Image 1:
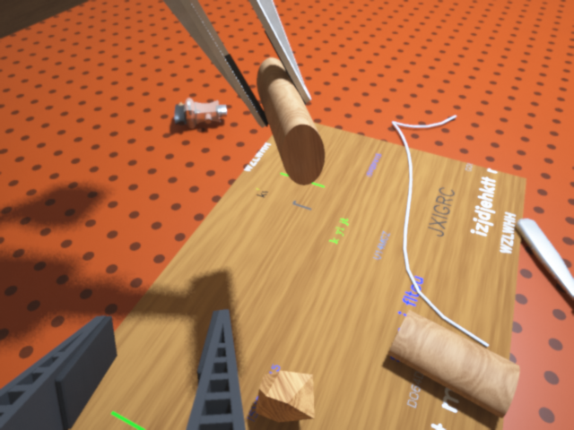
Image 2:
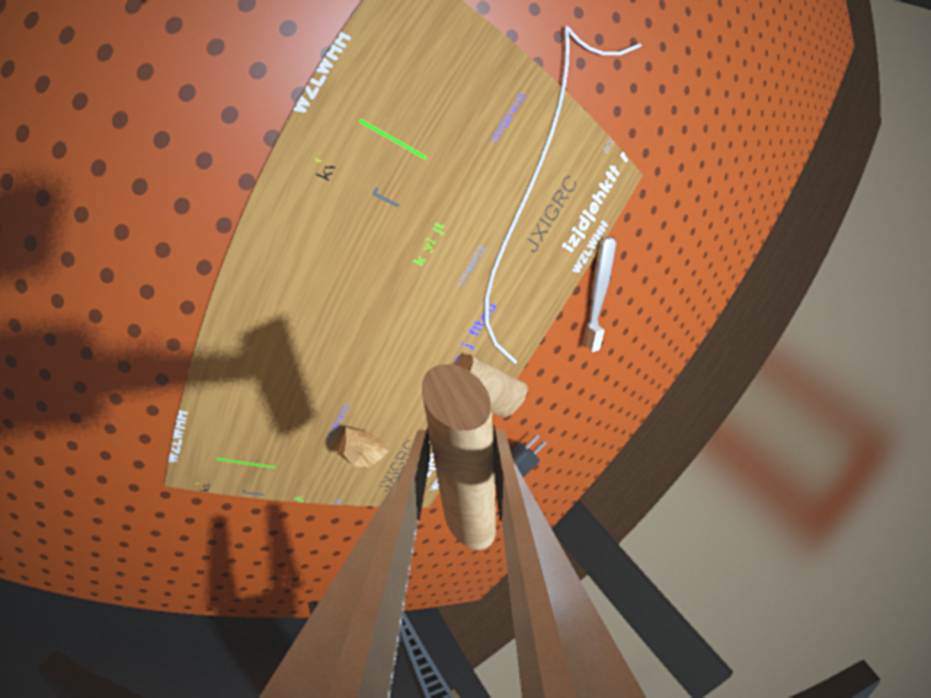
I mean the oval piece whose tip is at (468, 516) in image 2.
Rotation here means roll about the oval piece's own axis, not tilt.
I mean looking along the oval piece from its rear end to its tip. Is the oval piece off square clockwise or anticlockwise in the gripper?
Anticlockwise
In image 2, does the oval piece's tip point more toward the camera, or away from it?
Away
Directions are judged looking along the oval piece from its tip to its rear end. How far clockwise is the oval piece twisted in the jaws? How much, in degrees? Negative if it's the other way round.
21
